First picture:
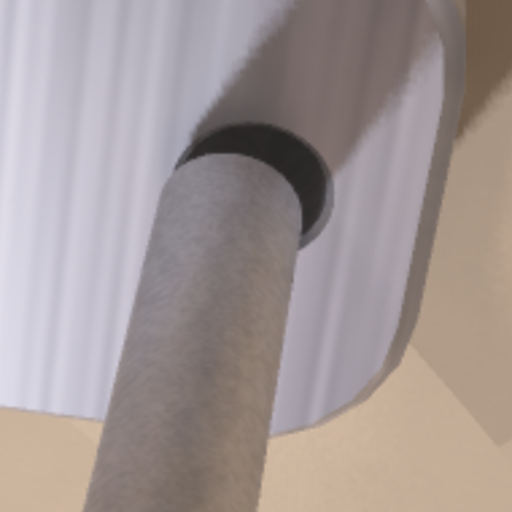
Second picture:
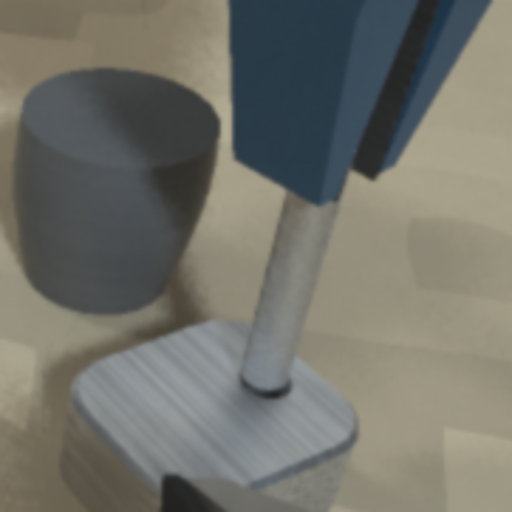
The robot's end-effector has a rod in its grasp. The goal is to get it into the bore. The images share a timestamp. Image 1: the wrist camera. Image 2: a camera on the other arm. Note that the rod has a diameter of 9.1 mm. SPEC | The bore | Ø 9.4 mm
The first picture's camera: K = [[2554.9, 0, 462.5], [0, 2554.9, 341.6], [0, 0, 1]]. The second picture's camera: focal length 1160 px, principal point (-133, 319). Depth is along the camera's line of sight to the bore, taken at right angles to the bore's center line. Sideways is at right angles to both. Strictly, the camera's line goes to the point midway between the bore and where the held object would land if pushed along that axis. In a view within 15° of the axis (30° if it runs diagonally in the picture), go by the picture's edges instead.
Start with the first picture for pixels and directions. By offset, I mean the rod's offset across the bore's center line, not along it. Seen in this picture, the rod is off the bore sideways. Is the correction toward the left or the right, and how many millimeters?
Toward the right, 1.2 mm
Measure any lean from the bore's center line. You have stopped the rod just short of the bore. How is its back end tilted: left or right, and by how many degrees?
Left, 2°
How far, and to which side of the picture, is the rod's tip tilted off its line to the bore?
2° to the right
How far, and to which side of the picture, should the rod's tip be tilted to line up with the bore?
2° to the left
